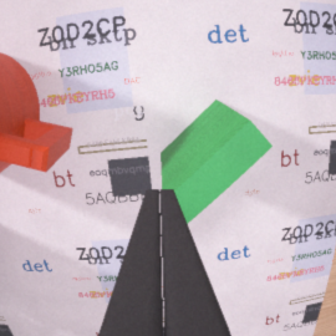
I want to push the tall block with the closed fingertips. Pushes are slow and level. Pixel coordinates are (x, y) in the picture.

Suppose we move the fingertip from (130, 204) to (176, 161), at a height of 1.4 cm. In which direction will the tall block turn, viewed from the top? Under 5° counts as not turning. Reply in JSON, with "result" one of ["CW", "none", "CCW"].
{"result": "none"}
